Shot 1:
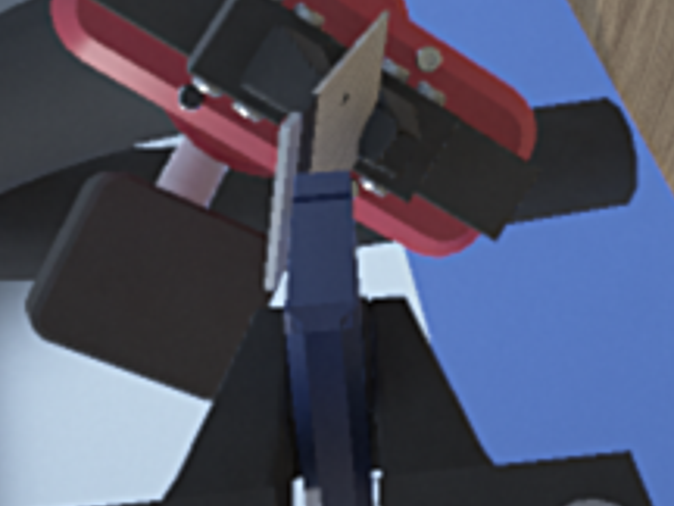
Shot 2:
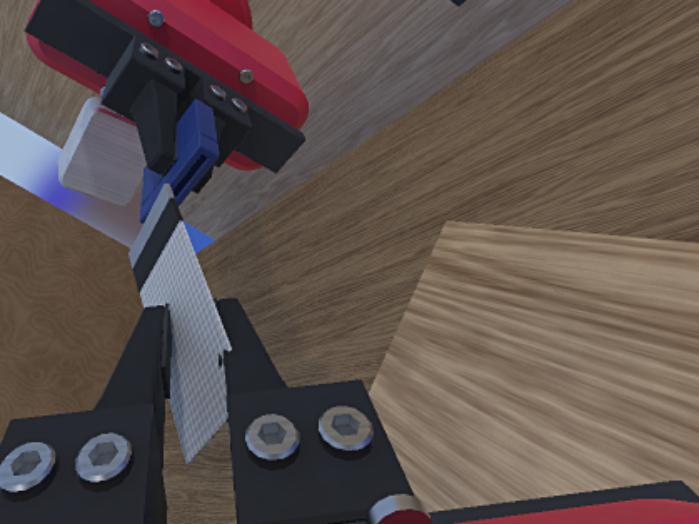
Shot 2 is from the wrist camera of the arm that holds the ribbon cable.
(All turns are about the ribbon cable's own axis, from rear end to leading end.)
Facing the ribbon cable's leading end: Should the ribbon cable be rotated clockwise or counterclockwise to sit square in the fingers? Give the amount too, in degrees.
29° clockwise
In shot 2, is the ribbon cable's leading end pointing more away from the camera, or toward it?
Away
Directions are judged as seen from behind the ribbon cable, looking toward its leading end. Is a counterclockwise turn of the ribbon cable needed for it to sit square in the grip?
Yes
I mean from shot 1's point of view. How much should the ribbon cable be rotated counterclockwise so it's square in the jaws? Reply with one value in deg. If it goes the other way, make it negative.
-29
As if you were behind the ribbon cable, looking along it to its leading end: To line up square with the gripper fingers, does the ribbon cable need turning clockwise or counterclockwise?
Counterclockwise
